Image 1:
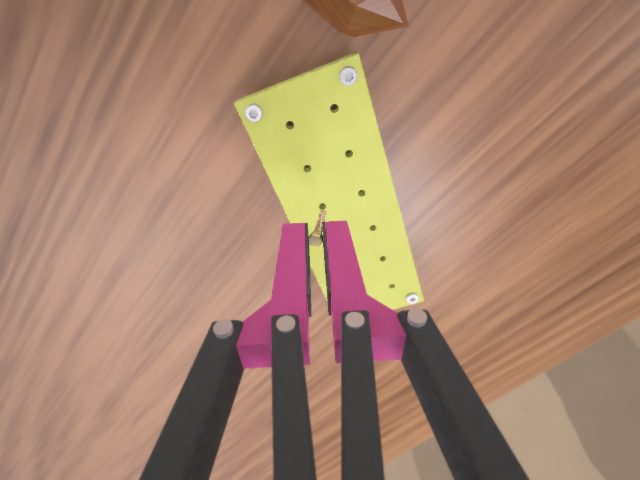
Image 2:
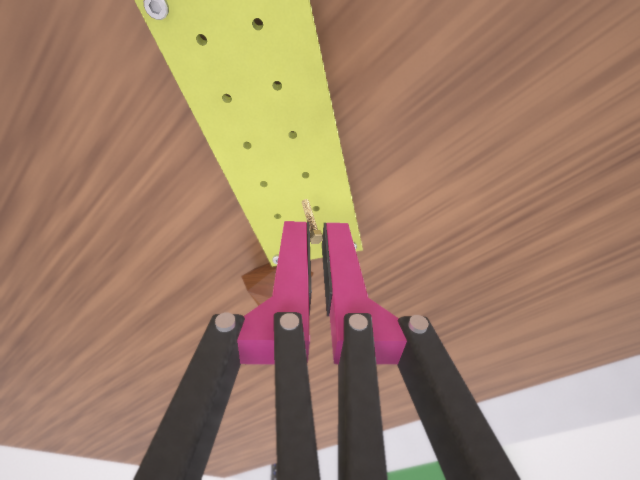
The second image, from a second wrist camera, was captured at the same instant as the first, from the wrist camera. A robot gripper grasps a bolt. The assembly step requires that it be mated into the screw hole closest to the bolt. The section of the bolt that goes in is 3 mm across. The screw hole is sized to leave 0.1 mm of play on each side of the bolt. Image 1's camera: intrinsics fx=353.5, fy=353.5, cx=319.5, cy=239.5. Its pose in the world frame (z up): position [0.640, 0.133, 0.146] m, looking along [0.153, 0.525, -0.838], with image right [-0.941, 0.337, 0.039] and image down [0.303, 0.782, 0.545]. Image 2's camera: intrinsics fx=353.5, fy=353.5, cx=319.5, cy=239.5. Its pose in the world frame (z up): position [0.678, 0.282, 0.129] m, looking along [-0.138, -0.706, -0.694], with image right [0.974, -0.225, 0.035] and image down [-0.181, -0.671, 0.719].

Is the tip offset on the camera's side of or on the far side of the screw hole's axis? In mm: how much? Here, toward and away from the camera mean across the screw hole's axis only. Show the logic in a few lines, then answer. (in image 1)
Image 1: tip at [323, 212], screw hole at [322, 206]
Image 2: tip at [305, 201], screw hole at [305, 175]
Let g be the gap along the axis, d the offset away from image 1's camera, and s the offset to the right in image 1
s ≈ 0.2 mm
In image 1 it looks 2.5 mm out along the axis: 0.47 g + 0.88 d = 2.5
In image 2 it looks 10.0 mm out along the axis: 0.58 g - 0.81 d = 10.0
Solving: g = 12.1 mm, d = -3.6 mm
So: camera's side, 3.6 mm
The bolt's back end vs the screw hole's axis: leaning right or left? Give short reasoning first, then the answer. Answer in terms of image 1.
Tip at [323, 212]
20 mm back along its center line: [315, 240]
If it were straight, that would be at [326, 240]
The difference has a component of 10.9 px left
At about 2.91 px/mm, that's 10.9 / 2.91 = 3.7 mm
Its back end leans asin(3.7 / 20) = 11° that way, so its tip points right
So: left
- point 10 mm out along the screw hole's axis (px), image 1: [323, 218]
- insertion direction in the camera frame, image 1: [-0.04, -0.54, 0.84]
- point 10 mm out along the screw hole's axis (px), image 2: [305, 190]
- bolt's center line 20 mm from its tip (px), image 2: [316, 239]
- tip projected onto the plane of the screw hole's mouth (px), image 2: [305, 182]
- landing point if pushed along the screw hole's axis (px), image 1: [322, 198]
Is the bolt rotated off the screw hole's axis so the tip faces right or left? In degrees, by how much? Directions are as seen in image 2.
left, 11 degrees
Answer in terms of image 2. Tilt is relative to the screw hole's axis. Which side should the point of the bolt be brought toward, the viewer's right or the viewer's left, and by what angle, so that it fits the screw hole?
The viewer's right, 11°
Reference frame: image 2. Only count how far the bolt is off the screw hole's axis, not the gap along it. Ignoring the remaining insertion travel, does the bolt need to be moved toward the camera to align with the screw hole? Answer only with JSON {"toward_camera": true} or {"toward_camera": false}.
{"toward_camera": true}
